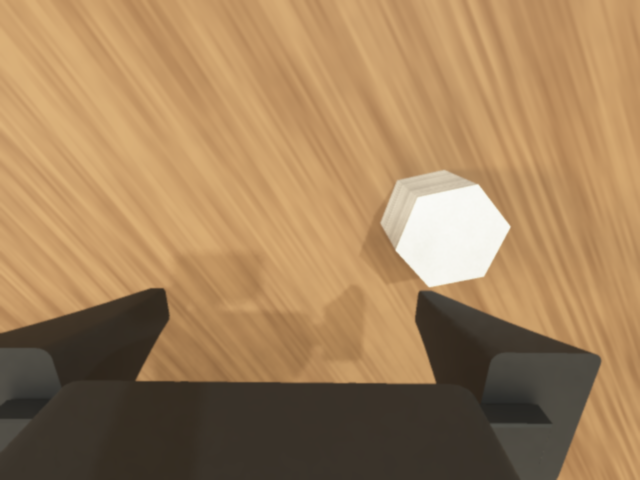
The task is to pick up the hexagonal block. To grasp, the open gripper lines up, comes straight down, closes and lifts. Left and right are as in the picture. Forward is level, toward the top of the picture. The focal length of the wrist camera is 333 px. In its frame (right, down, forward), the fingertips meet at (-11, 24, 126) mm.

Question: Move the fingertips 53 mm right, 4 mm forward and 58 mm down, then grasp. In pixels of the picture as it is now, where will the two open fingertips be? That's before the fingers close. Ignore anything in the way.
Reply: (311, 240) and (485, 242)

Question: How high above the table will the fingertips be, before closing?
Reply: 10 mm

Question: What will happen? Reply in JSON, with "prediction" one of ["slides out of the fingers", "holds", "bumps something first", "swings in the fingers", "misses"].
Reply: {"prediction": "holds"}

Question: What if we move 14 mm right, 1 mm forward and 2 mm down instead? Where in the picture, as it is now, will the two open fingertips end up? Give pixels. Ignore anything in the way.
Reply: (205, 297) and (450, 299)

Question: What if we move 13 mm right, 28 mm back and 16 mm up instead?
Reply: (197, 395) and (457, 397)
